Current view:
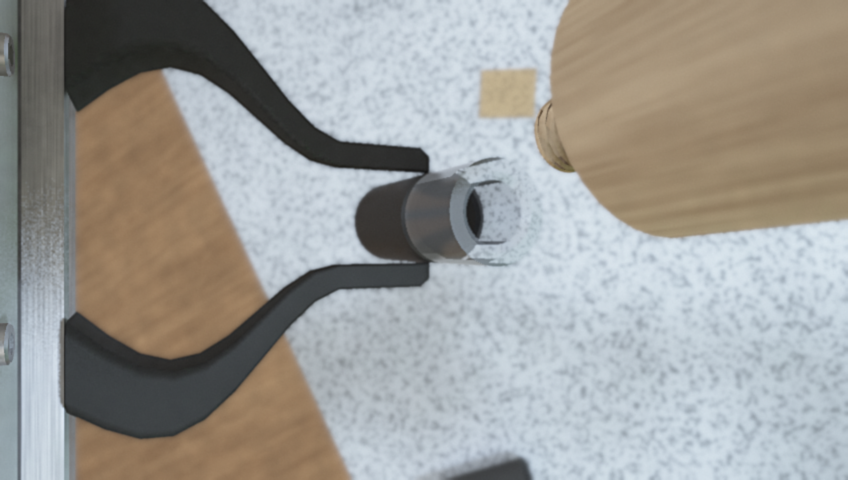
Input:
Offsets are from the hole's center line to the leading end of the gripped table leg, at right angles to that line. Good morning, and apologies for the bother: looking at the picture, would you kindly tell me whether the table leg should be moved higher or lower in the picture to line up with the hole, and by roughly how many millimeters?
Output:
Lower, by 8.9 mm
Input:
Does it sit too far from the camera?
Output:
No.
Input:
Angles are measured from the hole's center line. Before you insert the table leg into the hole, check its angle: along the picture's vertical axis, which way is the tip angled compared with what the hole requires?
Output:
Down
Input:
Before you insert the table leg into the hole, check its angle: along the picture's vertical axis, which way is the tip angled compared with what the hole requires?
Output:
Down
